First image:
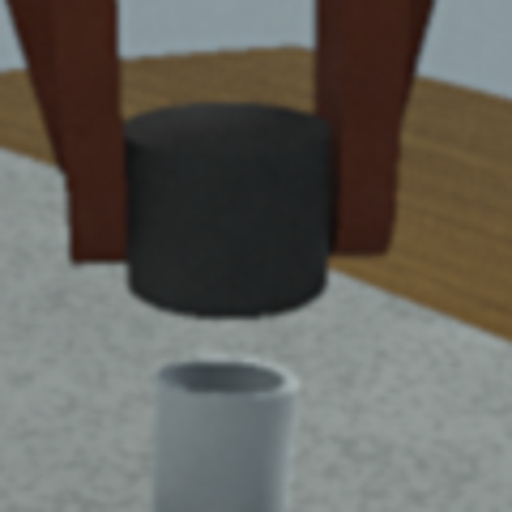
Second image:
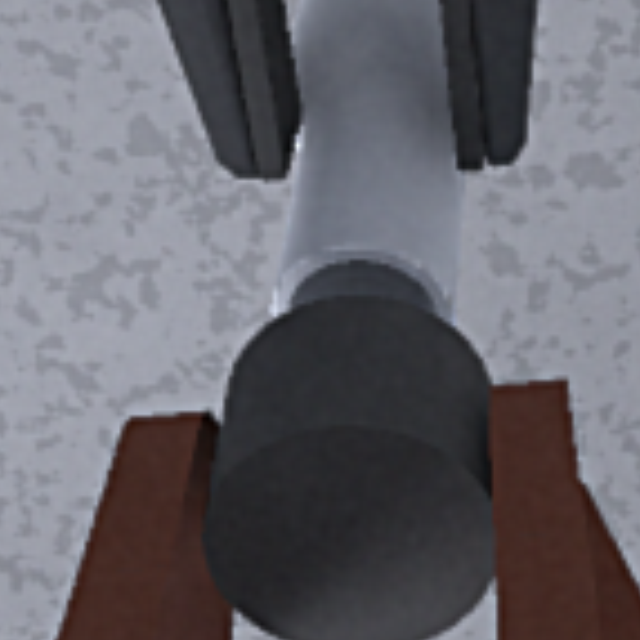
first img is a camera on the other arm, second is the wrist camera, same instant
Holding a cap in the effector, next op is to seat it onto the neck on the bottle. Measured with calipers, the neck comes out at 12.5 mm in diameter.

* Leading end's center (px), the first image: (226, 283)
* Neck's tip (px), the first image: (227, 376)
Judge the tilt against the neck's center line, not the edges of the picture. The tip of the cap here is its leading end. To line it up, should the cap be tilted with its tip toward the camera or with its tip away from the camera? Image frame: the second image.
Tilt it 8° with its tip toward the camera.
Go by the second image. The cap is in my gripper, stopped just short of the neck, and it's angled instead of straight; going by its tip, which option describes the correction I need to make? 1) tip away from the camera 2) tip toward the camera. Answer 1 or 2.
2
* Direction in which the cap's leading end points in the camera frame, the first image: [0.05, 0.85, 0.53]
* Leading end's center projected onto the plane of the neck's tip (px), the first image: (221, 375)
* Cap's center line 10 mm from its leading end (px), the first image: (226, 171)
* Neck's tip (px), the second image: (363, 319)
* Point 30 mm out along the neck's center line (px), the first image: (244, 30)
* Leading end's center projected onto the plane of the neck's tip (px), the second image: (371, 322)
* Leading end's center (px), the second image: (361, 406)
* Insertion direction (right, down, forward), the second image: [0.03, -0.67, 0.74]
